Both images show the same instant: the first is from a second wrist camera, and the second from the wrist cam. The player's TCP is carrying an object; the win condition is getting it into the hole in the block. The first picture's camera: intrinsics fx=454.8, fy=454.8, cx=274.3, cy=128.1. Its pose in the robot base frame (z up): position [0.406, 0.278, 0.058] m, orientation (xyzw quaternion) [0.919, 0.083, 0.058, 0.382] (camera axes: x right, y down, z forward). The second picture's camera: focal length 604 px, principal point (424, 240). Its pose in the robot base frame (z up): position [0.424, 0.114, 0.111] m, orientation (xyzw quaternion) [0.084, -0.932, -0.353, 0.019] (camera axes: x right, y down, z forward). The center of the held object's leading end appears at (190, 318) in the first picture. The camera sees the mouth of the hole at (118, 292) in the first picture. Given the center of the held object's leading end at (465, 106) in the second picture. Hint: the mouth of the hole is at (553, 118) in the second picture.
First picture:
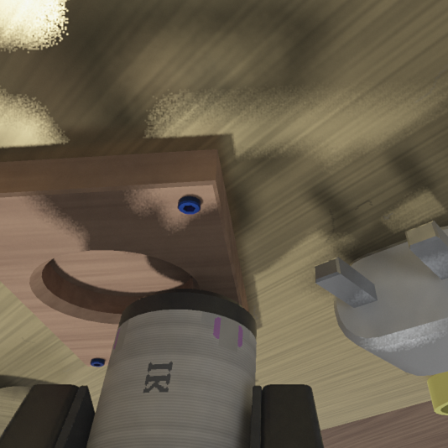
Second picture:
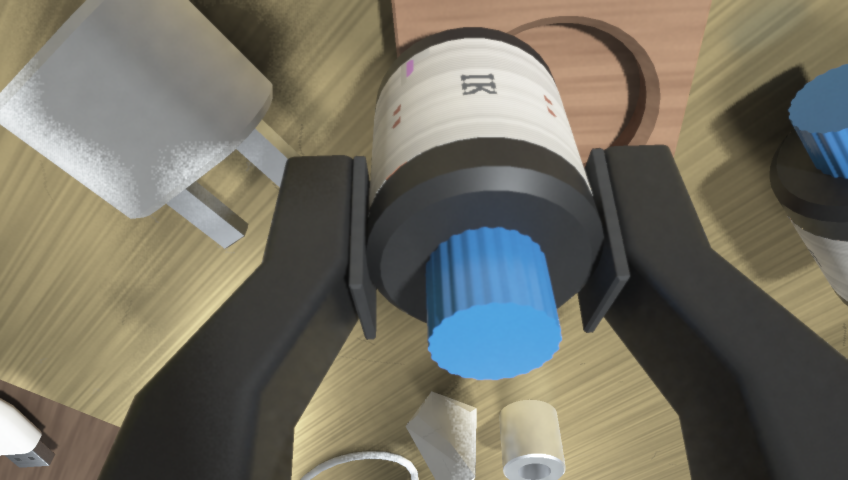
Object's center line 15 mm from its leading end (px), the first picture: (181, 385)
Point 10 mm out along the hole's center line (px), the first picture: (109, 335)
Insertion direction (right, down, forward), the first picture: [-0.04, -0.71, 0.70]
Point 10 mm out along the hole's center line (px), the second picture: (561, 146)
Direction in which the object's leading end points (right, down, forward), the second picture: [-0.02, -0.71, 0.70]
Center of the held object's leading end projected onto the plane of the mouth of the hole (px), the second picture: (464, 93)
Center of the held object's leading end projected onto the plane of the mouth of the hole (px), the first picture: (192, 298)

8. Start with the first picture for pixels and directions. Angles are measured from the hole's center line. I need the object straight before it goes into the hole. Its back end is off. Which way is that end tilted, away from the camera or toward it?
Toward the camera.

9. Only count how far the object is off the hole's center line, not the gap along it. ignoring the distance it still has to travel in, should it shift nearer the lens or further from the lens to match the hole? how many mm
nearer the lens, 1.1 mm

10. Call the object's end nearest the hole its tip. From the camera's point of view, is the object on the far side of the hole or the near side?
The far side

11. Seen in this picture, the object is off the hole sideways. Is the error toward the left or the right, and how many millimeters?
Toward the right, 17.8 mm

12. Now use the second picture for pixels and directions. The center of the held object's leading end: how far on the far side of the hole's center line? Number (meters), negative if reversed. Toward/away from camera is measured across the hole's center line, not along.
-0.0088

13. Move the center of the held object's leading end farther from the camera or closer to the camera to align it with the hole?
Farther

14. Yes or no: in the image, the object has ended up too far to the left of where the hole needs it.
Yes

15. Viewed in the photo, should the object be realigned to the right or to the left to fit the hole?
Right
